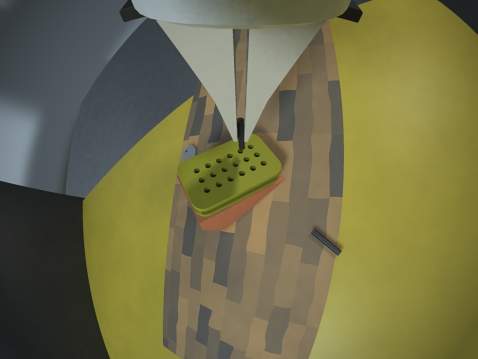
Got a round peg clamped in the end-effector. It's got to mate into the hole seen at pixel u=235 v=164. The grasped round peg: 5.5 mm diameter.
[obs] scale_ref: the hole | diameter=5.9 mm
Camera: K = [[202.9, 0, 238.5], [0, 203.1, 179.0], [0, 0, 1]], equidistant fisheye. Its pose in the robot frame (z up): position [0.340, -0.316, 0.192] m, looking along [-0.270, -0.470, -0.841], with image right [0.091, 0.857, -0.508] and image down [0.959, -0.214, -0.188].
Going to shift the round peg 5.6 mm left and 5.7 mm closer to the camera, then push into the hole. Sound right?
No. Swing the round peg's rear end 3° right, pivoting on its tip. Then make that move, and slide it straight in.
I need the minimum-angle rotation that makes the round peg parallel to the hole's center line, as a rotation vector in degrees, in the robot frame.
[-3, -1, 0]
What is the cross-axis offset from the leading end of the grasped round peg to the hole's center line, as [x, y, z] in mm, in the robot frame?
[5.0, -4.4, 4.5]
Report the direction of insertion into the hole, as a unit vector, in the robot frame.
[0.28, -0.51, -0.81]
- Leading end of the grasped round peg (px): [241, 147]
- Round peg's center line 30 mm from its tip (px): [240, 122]
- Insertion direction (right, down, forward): [0.00, 0.53, 0.85]
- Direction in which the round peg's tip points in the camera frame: [0.05, 0.51, 0.86]
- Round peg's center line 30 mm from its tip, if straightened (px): [242, 122]
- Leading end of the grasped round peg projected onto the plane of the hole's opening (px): [241, 159]
